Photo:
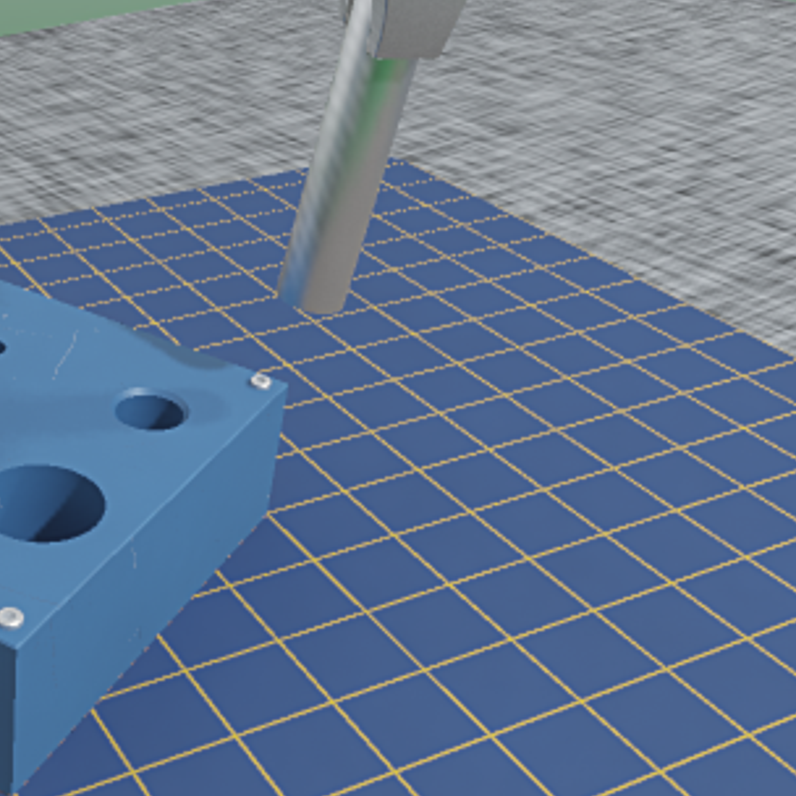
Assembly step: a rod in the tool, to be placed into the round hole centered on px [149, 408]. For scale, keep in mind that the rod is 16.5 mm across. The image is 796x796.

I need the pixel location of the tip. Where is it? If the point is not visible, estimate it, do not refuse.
x=309, y=297
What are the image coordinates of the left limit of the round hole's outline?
x=115, y=404
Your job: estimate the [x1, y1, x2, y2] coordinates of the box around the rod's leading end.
[276, 280, 343, 314]
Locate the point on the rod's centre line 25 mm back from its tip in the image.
x=337, y=199
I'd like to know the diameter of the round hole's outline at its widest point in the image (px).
69 px
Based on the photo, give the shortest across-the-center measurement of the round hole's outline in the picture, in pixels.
37 px
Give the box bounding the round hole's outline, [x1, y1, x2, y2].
[115, 390, 184, 427]
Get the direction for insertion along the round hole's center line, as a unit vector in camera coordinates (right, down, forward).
[-0.08, 0.80, 0.59]
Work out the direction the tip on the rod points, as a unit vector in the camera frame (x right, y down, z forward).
[-0.19, 0.80, 0.57]
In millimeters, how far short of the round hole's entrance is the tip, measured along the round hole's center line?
28.8 mm
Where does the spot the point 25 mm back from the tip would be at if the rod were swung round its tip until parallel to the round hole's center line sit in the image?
x=326, y=199
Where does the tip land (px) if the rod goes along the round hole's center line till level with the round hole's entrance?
x=292, y=399
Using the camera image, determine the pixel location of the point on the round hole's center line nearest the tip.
x=160, y=303
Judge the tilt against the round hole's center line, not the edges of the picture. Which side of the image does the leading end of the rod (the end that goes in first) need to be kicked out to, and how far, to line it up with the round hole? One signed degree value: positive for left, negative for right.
-6°
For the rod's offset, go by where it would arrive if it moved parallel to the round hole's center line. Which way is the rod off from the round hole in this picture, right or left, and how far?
Right, 34.6 mm
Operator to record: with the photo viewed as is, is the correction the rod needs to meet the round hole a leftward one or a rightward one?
Leftward
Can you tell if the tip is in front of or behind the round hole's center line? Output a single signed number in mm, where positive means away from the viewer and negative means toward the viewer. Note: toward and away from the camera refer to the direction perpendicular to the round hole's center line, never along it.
+12.9
